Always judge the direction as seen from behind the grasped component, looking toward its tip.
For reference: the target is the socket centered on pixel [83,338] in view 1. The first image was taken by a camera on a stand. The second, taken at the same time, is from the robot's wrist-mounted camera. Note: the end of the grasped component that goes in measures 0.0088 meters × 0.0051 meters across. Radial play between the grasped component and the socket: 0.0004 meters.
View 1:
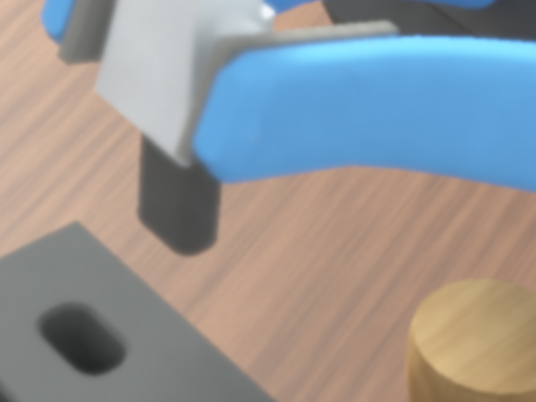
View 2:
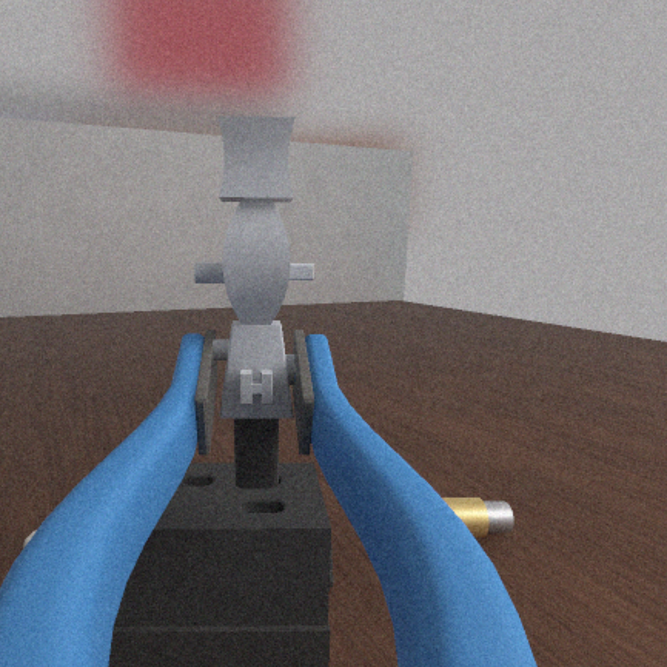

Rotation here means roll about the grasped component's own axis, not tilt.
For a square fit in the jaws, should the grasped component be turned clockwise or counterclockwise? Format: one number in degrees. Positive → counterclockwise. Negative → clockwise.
0

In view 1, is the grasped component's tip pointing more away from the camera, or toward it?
away
